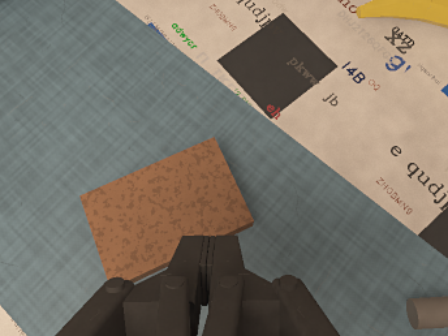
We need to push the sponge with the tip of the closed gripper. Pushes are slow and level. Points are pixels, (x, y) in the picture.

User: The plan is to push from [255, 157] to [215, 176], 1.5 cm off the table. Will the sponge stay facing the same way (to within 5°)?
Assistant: Yes
